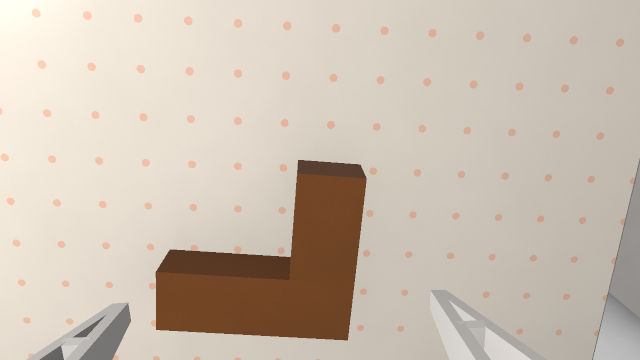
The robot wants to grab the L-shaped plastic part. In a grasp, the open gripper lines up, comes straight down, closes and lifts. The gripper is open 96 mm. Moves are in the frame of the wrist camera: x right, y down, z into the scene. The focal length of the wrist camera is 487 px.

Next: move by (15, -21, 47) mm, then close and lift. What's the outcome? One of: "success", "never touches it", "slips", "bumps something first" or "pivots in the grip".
success

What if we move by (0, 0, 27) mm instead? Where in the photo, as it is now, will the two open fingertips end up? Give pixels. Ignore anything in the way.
(158, 292) and (413, 281)

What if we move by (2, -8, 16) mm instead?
(153, 276) and (425, 265)
